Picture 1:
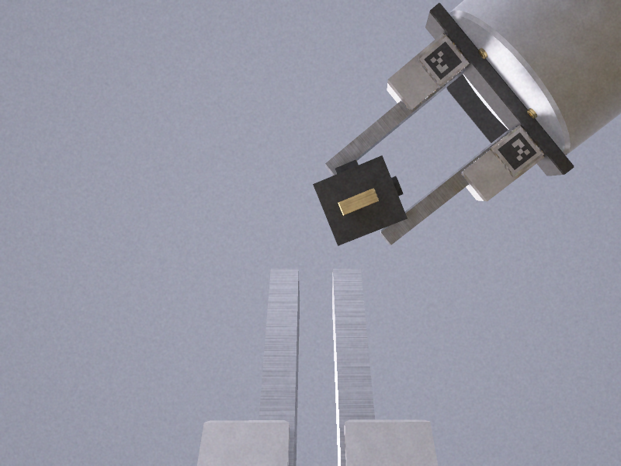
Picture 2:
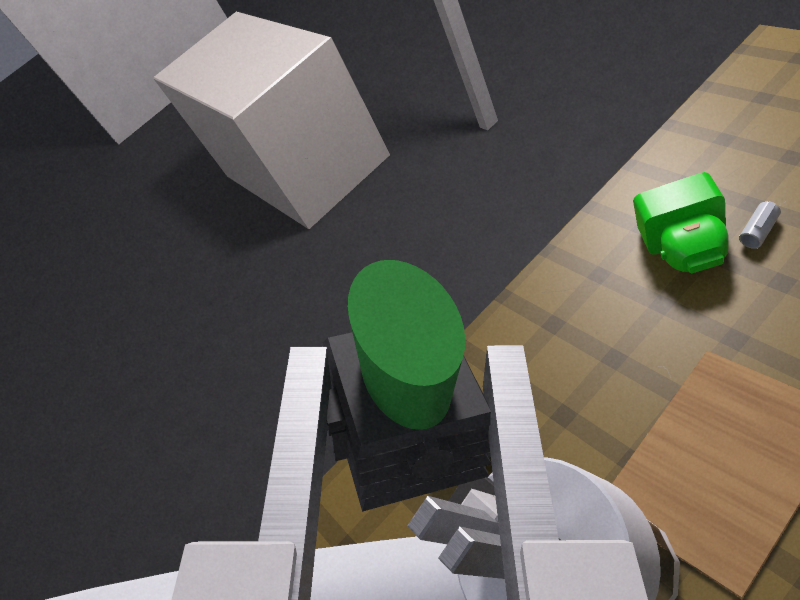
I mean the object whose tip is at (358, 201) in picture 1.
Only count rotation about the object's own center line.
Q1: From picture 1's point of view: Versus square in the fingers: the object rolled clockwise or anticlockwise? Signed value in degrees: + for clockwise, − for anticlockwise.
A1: 17
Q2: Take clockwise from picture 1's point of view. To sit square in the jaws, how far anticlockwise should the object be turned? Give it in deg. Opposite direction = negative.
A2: 17
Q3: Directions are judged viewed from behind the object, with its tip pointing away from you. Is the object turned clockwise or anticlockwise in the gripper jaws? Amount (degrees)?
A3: anticlockwise, 17°
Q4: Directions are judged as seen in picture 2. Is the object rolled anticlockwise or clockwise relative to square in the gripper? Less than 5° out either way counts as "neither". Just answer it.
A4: anticlockwise
